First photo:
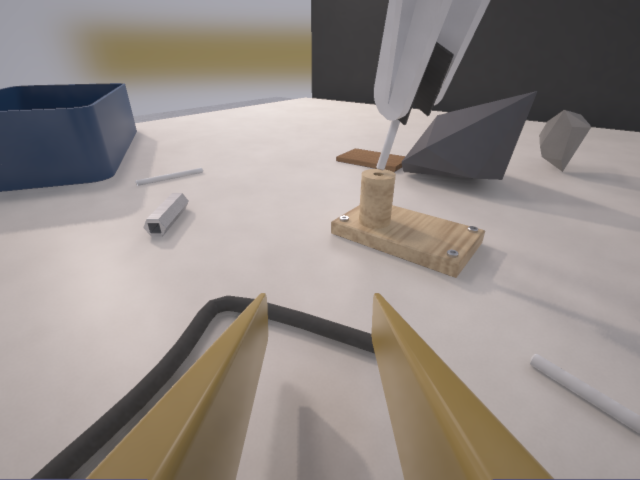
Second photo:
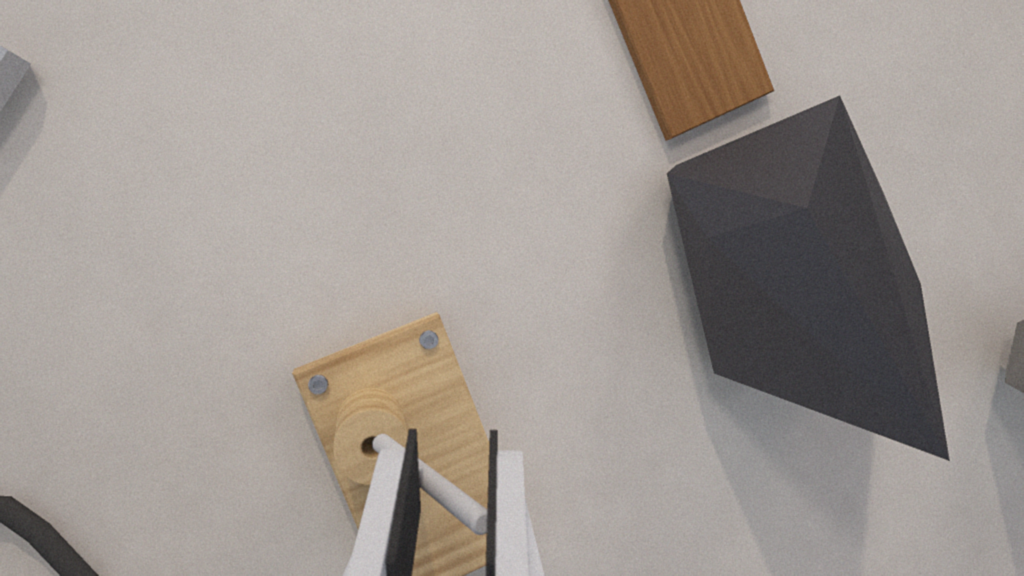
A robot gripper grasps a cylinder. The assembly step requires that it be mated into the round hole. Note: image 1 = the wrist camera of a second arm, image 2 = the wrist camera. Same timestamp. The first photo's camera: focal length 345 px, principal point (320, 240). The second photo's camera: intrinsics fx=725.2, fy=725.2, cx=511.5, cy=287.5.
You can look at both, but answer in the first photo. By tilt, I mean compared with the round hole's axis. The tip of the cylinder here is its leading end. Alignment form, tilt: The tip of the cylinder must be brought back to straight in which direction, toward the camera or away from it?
The tip must be brought back 10.7° away from the camera.
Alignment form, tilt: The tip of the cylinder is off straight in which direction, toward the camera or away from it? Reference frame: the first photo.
The tip is off straight by 10.7° toward the camera.
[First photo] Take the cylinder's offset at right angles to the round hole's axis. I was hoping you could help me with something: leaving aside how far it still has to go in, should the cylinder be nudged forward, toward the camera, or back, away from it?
forward
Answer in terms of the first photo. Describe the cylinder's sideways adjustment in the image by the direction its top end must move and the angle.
Left, 13.5°
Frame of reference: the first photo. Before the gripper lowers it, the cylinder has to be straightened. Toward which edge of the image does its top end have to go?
Left
